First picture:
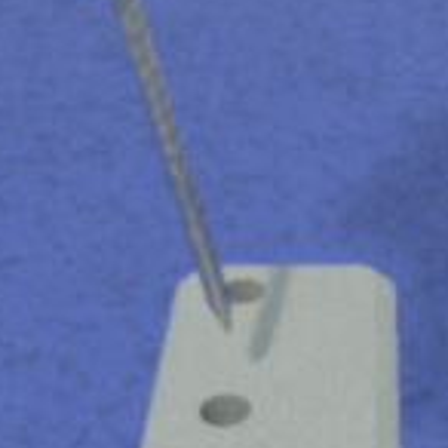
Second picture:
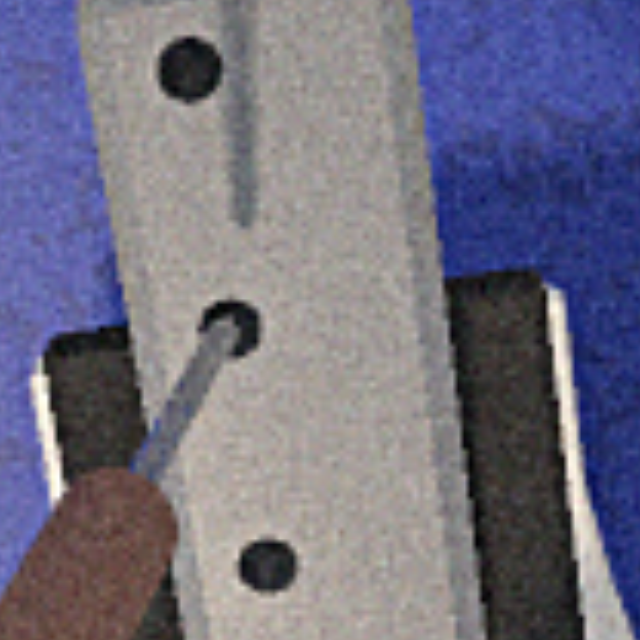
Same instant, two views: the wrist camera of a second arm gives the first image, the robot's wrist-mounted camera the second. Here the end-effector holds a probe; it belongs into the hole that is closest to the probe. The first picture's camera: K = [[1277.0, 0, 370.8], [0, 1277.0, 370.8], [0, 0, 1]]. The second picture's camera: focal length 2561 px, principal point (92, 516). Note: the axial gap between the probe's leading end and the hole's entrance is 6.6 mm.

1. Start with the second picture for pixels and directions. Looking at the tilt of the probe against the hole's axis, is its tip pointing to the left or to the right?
Right
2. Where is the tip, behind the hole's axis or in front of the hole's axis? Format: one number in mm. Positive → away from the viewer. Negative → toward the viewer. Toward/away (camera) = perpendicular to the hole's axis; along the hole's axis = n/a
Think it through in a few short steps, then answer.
The second picture: tip at (230, 318), hole at (230, 329)
The first picture: tip at (229, 332), hole at (225, 410)
Let g be the gap along the axis, d the offset away from the second picture's camera, and s the offset to the right in the second picture
s ≈ 0.0 mm
In the second picture it looks -0.9 mm out along the axis: 0.38 g + 0.93 d = -0.9
In the first picture it looks 7.4 mm out along the axis: 0.79 g - 0.59 d - 0.17 s = 7.4
Solving: g = 6.6 mm, d = -3.7 mm
So: -3.7
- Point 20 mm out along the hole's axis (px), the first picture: (209, 231)
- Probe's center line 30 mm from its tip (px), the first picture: (135, 34)
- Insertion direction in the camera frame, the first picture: [0.00, 0.80, 0.60]
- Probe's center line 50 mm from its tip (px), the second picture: (63, 623)
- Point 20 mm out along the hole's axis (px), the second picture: (232, 435)
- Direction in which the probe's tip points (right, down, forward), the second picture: [0.24, -0.42, 0.87]
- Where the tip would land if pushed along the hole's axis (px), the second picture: (230, 286)
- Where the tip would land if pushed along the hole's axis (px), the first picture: (233, 387)
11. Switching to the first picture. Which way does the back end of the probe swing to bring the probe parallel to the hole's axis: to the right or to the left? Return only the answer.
Right
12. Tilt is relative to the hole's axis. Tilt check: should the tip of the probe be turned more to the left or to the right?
left
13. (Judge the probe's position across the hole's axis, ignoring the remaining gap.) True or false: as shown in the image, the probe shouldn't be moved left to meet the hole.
False
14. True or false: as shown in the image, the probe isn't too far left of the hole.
True
